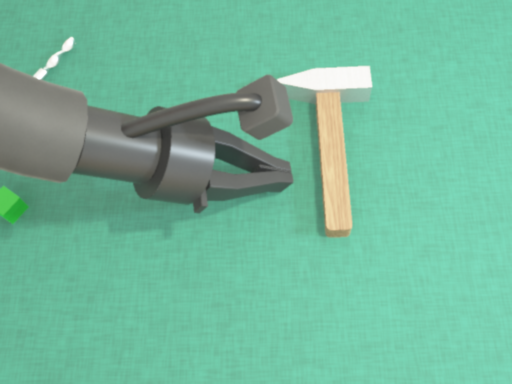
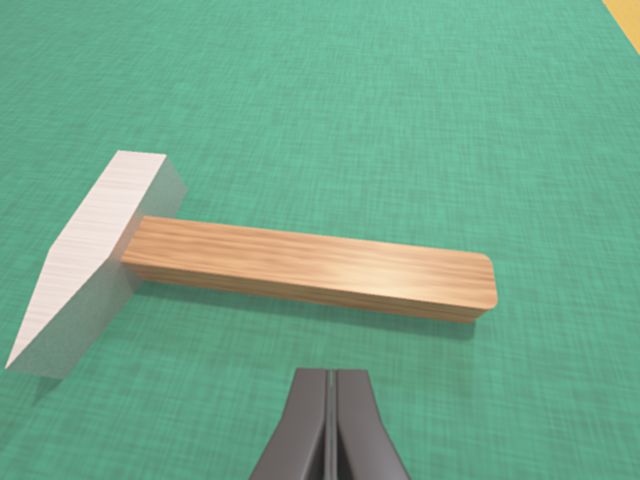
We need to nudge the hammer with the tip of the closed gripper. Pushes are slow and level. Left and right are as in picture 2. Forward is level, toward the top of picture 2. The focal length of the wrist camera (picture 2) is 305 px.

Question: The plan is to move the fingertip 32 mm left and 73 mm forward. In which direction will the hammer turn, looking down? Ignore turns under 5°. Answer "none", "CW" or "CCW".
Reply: CCW
